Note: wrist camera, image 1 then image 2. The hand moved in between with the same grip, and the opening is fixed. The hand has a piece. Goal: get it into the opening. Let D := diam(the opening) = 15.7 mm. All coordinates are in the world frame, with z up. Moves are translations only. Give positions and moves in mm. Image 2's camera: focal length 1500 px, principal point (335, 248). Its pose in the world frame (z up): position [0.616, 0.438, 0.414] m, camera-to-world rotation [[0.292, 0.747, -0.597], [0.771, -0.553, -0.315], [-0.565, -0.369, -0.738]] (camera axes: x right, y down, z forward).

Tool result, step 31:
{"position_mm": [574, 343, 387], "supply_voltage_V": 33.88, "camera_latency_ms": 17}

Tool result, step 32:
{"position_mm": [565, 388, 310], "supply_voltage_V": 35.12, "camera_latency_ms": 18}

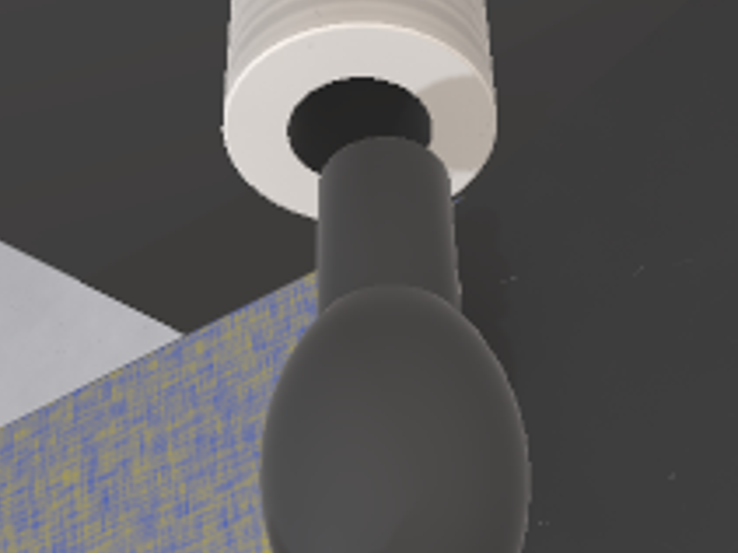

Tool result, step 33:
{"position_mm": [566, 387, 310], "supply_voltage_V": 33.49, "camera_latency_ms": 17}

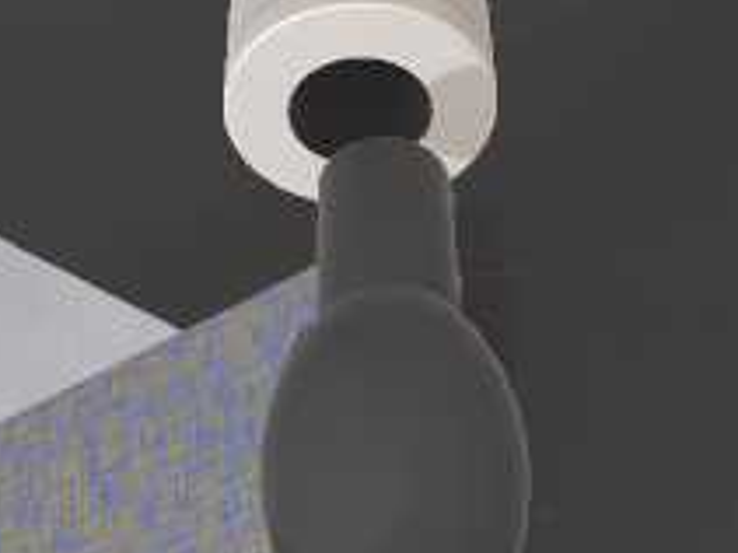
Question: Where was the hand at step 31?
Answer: [574, 343, 387]
